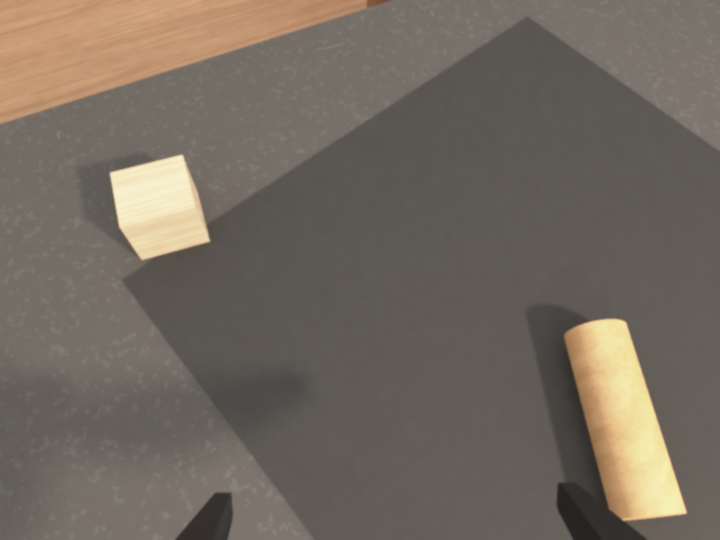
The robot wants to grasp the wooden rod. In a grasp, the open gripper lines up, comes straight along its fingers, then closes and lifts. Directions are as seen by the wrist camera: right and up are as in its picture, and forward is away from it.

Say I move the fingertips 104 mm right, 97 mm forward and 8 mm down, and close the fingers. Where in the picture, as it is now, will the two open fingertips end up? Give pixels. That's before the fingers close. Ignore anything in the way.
[506, 434] and [708, 429]

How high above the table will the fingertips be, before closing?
9 mm

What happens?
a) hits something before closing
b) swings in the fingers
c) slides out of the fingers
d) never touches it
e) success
e
